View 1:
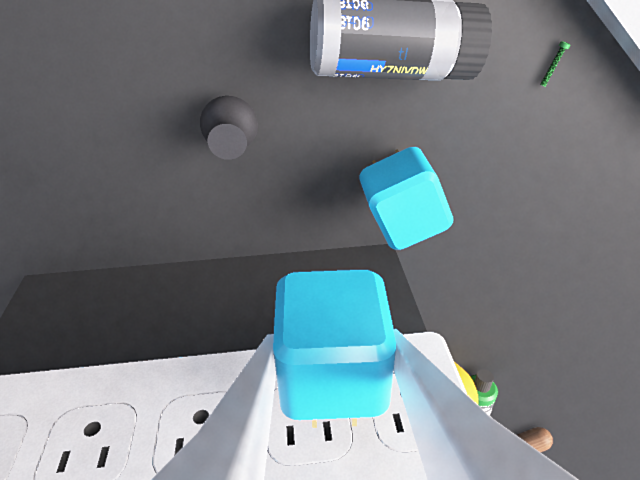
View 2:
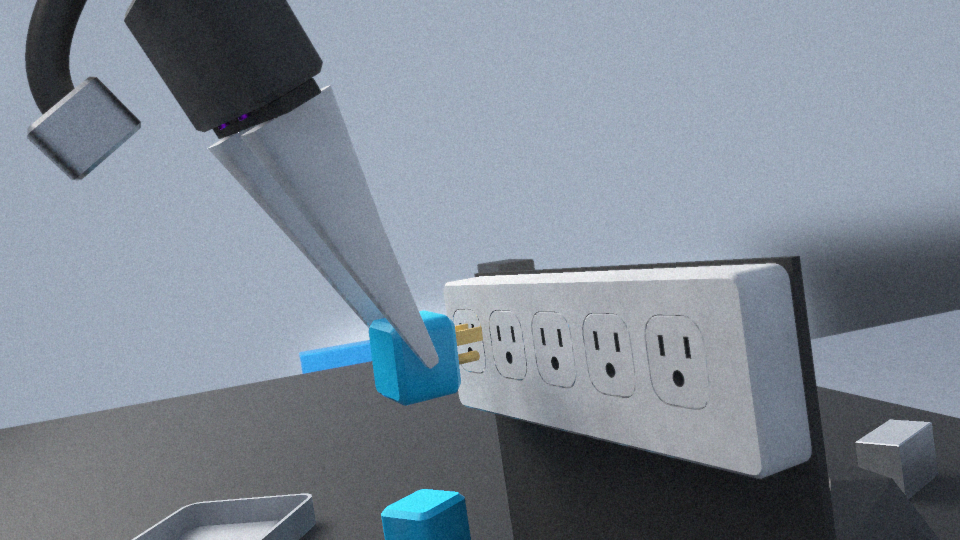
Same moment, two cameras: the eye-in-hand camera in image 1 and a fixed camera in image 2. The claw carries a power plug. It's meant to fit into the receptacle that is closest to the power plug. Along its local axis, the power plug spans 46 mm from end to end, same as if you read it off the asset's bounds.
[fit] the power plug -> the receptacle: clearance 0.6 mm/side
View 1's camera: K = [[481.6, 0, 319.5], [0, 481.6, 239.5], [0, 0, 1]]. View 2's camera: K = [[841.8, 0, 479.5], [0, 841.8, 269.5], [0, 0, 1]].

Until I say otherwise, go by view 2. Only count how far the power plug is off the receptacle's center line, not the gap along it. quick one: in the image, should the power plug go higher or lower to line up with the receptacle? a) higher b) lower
b

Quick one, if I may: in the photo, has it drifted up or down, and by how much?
Up, 4.1 mm

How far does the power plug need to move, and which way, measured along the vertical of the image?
4.1 mm toward the bottom

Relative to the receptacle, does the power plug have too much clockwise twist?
Yes.

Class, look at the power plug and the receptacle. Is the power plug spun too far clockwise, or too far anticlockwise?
clockwise

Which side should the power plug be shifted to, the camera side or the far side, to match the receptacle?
The camera side, 8.1 mm.
